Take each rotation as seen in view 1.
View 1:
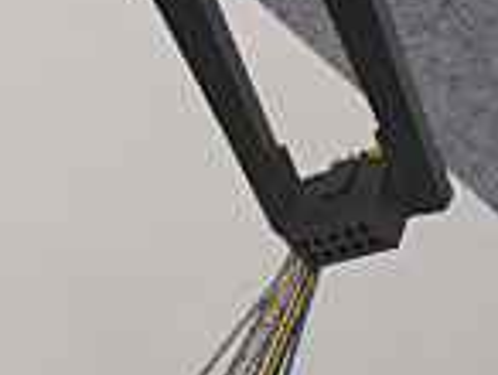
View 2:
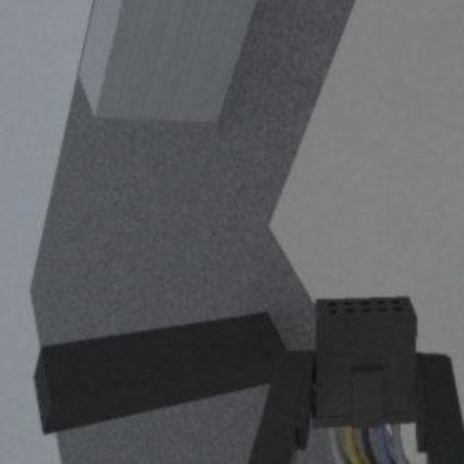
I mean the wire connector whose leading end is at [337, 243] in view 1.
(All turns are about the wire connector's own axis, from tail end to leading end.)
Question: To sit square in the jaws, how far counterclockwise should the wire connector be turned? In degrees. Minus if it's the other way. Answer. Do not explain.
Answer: -7.5
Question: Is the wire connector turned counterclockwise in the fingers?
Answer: yes
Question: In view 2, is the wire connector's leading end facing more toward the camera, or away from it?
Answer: toward
